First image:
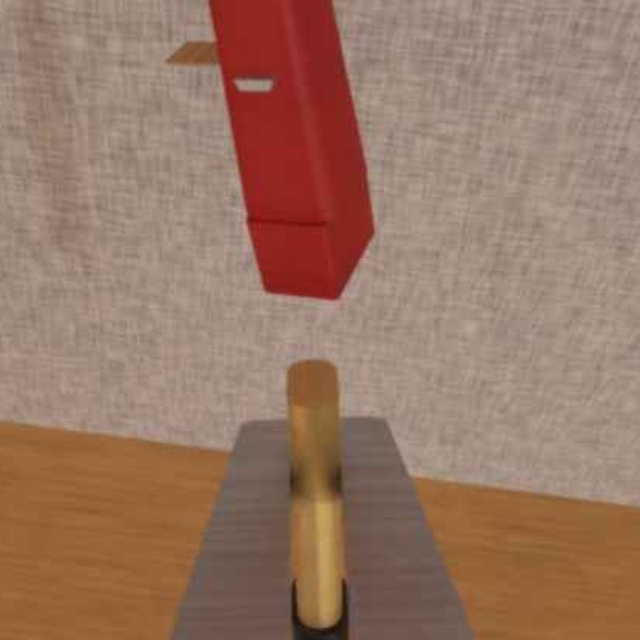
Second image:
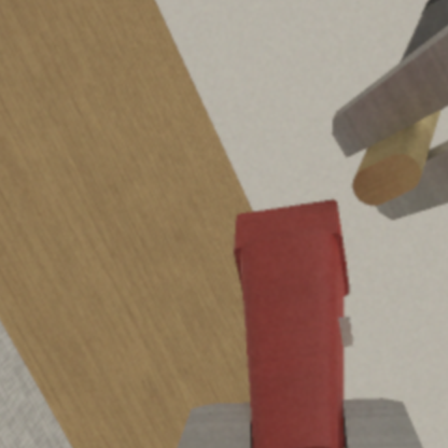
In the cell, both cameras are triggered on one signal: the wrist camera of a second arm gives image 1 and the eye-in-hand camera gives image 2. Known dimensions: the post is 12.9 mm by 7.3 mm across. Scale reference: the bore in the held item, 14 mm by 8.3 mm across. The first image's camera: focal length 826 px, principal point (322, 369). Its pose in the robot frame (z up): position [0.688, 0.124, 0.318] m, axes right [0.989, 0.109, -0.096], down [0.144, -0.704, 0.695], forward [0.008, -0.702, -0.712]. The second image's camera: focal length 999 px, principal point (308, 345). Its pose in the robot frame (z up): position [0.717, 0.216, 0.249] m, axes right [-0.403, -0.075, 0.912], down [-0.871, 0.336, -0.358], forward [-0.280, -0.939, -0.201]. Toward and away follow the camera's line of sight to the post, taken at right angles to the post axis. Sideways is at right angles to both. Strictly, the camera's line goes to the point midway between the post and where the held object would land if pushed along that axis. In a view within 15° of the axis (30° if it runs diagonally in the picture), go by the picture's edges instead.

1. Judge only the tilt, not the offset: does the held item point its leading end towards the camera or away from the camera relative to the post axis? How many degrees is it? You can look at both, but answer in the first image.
Away, 12 degrees
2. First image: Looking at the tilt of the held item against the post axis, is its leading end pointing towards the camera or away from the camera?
Away
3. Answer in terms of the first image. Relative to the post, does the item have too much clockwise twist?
Yes.
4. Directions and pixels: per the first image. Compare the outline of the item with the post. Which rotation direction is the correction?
Counterclockwise
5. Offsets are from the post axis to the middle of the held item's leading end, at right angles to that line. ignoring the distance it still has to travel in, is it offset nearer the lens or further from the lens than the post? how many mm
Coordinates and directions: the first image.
further from the lens, 15.9 mm
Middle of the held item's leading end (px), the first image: (321, 261)
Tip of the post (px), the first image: (312, 382)
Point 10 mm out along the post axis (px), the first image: (310, 319)
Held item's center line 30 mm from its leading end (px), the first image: (283, 68)
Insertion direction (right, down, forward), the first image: [0.02, 0.85, 0.52]
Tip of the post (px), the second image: (386, 180)
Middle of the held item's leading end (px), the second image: (291, 236)
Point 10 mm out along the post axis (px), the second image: (377, 204)
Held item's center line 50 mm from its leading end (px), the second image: (297, 414)
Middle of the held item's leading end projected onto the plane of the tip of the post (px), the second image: (305, 208)
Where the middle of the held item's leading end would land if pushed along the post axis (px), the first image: (322, 328)
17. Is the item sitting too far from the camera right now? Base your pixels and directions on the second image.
Yes
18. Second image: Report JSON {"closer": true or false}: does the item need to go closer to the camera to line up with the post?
{"closer": true}
